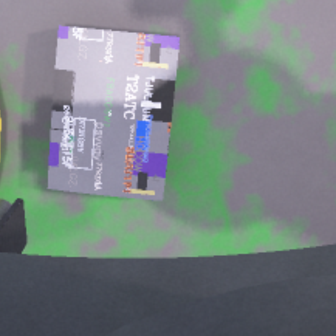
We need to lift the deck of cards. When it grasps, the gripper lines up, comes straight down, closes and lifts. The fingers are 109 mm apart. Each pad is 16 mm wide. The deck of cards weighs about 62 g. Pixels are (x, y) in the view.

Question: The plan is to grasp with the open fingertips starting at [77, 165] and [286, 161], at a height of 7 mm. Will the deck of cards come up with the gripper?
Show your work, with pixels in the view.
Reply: Way in: a finger hits the deck of cards at [51, 175].
Answer: No
